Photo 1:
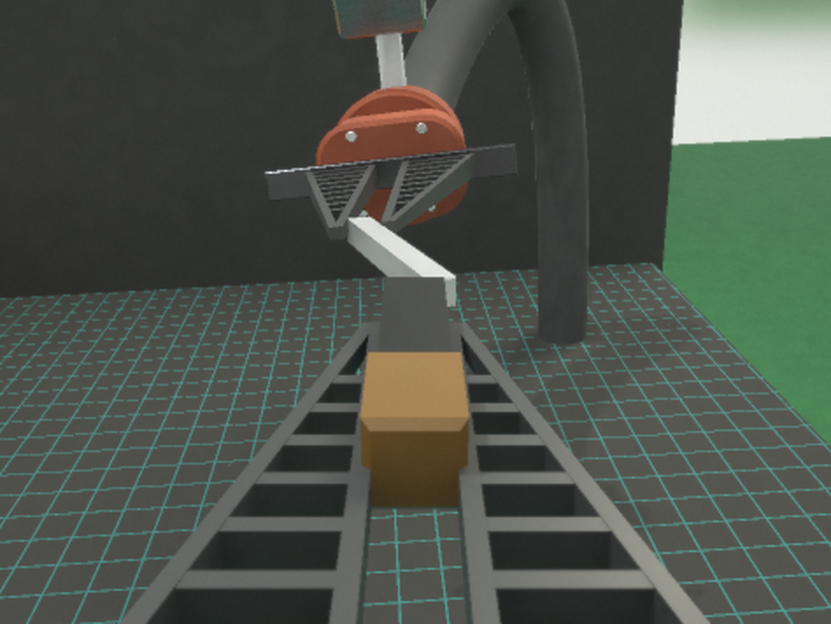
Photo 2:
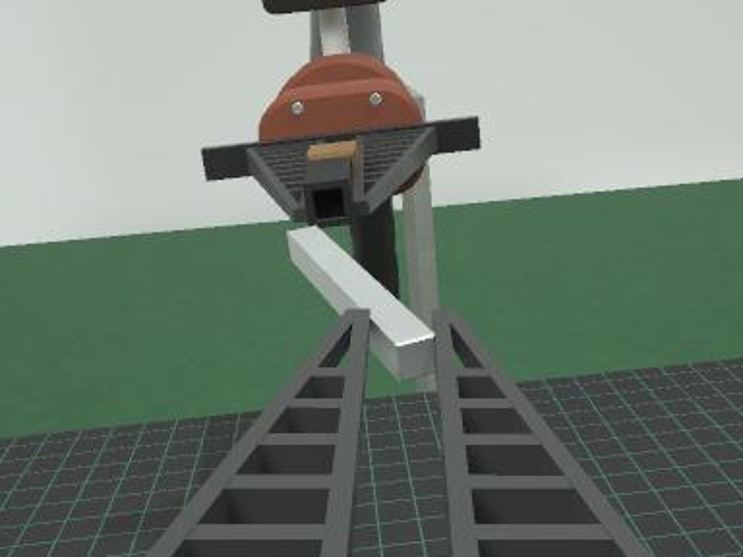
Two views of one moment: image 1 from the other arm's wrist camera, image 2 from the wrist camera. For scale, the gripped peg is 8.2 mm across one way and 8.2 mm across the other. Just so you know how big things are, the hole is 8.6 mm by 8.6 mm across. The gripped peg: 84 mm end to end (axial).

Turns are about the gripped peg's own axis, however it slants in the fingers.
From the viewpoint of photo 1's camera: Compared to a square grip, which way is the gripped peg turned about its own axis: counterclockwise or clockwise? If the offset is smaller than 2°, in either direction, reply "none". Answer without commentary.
clockwise
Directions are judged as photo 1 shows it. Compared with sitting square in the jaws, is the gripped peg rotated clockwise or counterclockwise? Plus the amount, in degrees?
clockwise, 7°
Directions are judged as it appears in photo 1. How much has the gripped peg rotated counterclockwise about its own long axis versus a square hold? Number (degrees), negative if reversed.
-7
